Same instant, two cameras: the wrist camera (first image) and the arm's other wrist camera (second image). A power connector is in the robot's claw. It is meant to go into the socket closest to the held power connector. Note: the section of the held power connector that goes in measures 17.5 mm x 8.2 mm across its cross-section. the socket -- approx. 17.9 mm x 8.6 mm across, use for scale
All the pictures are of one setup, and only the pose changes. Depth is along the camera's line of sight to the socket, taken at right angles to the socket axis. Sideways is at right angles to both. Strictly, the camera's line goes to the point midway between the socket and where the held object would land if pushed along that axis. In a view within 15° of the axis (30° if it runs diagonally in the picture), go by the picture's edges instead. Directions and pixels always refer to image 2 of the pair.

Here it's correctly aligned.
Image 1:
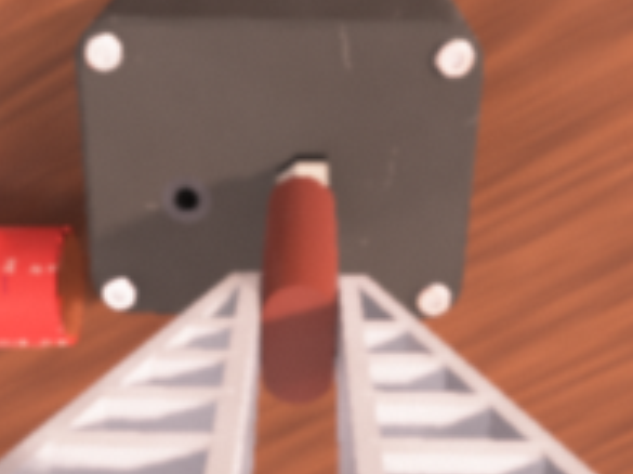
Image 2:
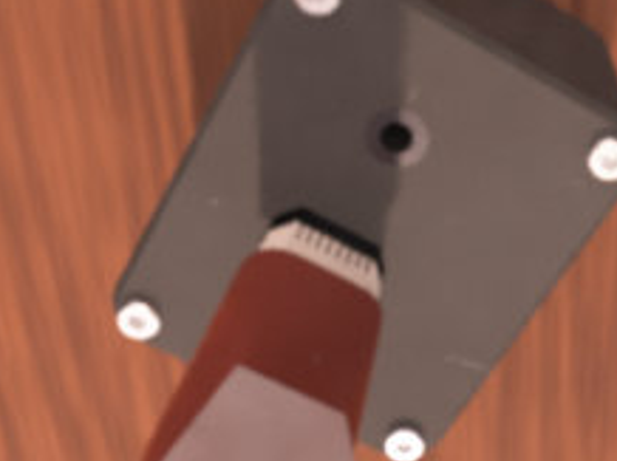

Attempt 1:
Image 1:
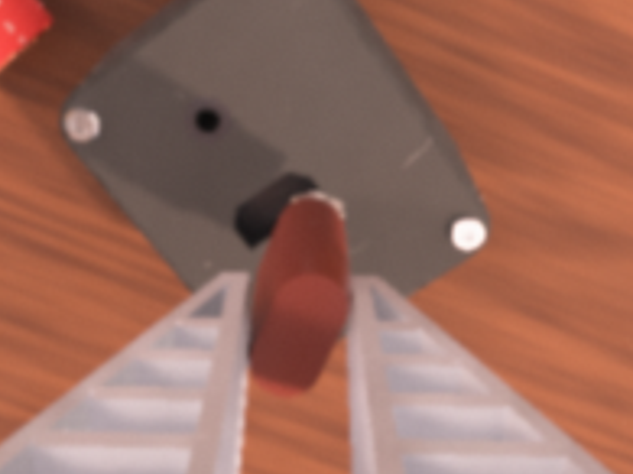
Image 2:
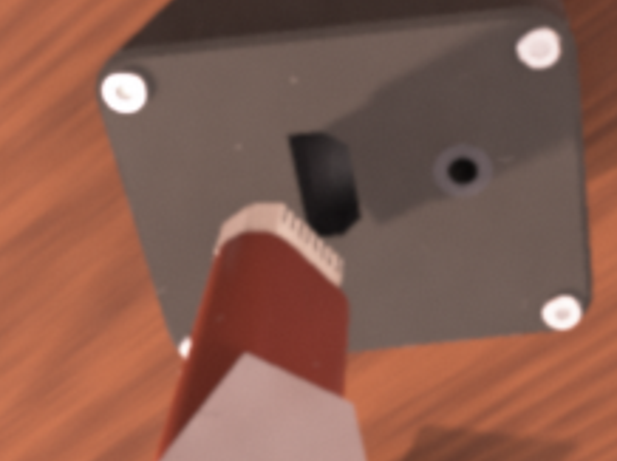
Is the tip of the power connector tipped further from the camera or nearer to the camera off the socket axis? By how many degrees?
1° nearer
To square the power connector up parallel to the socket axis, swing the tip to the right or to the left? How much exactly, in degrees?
5° right
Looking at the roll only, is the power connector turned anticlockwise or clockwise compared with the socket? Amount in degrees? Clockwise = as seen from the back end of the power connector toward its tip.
31° anticlockwise
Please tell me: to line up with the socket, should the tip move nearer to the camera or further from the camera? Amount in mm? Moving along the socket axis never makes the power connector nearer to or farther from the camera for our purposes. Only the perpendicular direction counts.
4.5 mm nearer
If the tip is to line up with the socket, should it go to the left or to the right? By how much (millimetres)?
2.2 mm right
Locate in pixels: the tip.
(290, 247)
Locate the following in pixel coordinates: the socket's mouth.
(326, 185)
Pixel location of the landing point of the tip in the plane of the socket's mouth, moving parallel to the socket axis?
(304, 206)
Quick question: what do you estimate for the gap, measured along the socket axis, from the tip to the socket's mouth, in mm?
11.9
